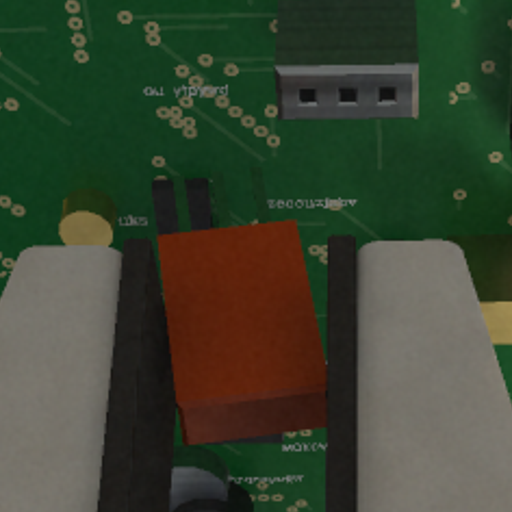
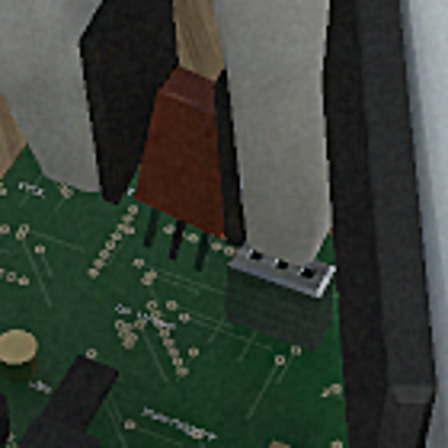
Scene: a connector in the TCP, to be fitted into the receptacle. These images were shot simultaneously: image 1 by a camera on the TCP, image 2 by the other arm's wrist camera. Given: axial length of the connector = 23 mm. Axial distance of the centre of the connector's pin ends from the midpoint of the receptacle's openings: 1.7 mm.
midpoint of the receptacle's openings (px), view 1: (347, 96)
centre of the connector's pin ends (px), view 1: (217, 176)
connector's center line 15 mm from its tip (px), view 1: (241, 328)
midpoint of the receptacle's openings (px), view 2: (281, 263)
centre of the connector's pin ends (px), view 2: (173, 256)
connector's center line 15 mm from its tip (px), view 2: (199, 152)
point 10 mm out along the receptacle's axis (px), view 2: (286, 189)
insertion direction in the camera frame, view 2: [0.01, 0.64, 0.77]
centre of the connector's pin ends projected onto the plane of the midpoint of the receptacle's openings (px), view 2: (173, 268)
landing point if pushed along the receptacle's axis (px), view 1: (218, 160)
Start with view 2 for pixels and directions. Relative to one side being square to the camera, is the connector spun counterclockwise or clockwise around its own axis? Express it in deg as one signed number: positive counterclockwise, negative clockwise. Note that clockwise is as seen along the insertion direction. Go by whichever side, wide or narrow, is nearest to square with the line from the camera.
-14.2
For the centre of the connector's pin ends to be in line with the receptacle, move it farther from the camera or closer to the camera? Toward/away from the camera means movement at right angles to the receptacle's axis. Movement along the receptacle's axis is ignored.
farther
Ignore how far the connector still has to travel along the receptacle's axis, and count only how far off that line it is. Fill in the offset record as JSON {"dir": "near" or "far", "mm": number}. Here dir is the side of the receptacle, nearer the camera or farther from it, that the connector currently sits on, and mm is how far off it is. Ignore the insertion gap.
{"dir": "near", "mm": 1.1}
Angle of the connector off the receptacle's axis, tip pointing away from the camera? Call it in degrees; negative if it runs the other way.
3.5
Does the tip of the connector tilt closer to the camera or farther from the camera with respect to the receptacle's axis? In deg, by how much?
3.5° farther
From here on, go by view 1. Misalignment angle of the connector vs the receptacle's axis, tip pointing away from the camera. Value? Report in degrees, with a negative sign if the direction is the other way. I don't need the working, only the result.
0.9
